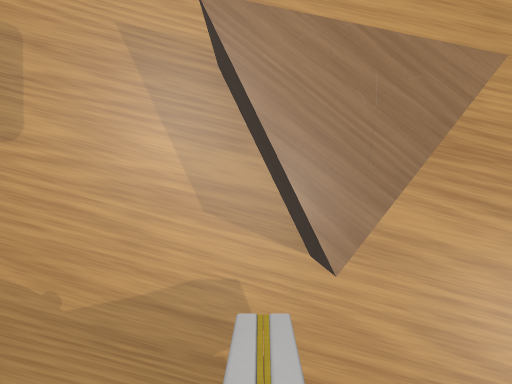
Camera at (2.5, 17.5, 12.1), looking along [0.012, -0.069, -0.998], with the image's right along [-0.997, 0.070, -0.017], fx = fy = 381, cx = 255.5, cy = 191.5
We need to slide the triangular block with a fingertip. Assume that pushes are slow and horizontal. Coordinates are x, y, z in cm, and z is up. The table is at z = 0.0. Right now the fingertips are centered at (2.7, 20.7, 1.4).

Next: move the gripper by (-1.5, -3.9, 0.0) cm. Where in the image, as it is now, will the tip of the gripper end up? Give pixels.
(305, 192)

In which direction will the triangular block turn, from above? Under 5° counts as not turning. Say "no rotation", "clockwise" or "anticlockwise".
anticlockwise
